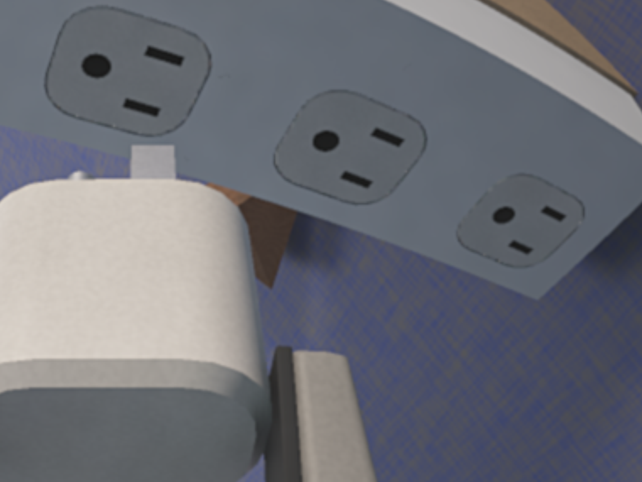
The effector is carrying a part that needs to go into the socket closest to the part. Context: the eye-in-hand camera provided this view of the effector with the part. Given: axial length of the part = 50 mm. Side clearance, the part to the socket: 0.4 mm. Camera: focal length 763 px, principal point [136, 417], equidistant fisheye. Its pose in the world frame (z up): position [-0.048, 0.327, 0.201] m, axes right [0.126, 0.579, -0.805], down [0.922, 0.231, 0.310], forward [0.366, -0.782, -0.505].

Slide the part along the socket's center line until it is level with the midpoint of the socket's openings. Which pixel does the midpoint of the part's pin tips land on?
[128, 73]

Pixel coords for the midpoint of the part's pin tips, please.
[119, 181]

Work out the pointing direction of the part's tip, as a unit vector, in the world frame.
[-0.54, -0.64, -0.55]

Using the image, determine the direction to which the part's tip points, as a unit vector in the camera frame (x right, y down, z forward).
[0.00, -0.81, 0.58]

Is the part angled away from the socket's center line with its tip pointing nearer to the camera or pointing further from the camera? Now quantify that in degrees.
Further, 4°

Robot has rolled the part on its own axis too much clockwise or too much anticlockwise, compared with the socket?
anticlockwise

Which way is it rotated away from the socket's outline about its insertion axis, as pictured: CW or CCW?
CCW

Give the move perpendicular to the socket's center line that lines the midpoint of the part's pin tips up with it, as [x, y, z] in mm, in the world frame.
[0.2, -0.3, 0.2]

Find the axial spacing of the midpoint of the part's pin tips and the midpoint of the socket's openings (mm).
31.6 mm

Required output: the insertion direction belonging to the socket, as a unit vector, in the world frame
[-0.59, -0.58, -0.56]

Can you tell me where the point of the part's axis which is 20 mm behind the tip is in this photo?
[116, 268]

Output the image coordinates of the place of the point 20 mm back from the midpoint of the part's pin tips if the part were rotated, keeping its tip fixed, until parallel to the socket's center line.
[112, 275]

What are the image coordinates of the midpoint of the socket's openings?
[126, 74]
